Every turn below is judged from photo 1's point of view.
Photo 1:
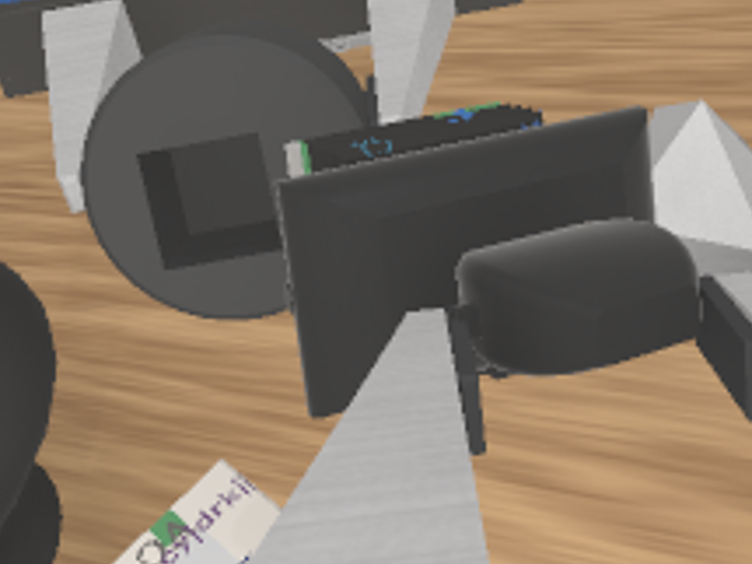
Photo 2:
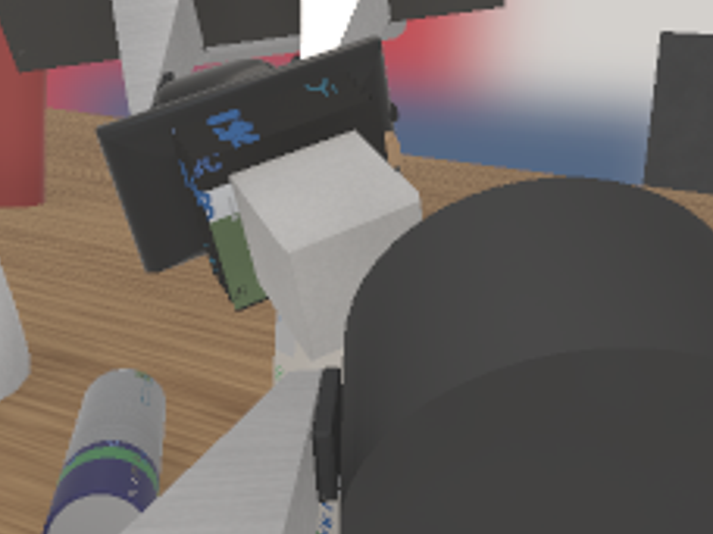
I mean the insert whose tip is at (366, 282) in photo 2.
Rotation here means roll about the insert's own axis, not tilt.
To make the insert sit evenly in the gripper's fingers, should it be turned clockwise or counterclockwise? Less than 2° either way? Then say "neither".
neither
